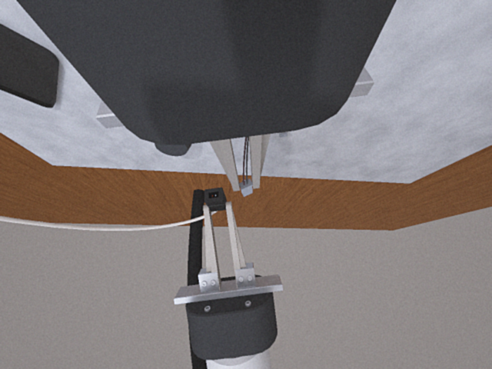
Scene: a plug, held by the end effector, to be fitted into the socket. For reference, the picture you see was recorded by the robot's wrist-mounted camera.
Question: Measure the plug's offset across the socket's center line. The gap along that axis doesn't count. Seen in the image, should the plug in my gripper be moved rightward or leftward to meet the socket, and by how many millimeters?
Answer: Leftward, 26.9 mm
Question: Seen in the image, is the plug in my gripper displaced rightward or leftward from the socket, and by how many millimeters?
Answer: Rightward, 26.9 mm
